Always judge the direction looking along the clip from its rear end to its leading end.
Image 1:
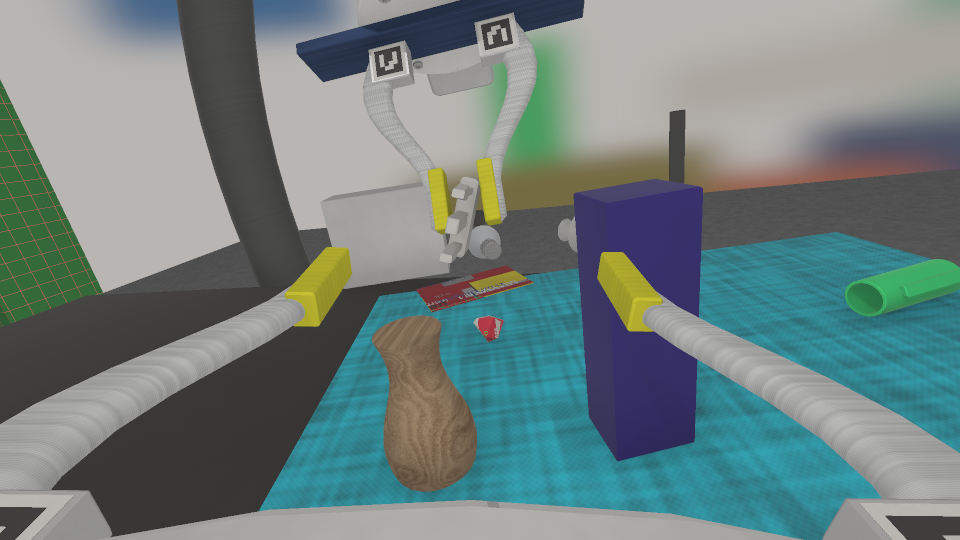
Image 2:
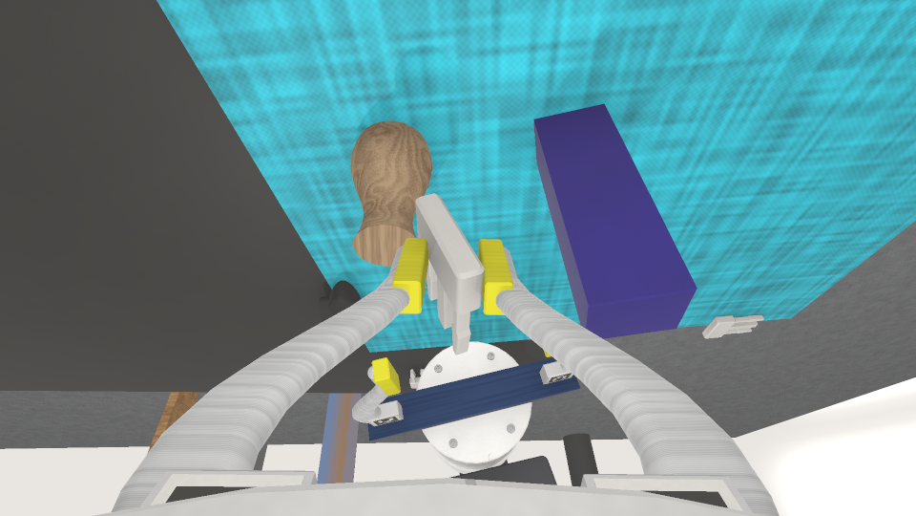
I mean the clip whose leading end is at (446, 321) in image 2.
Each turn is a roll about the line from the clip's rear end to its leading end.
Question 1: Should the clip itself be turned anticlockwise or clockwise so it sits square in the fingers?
clockwise
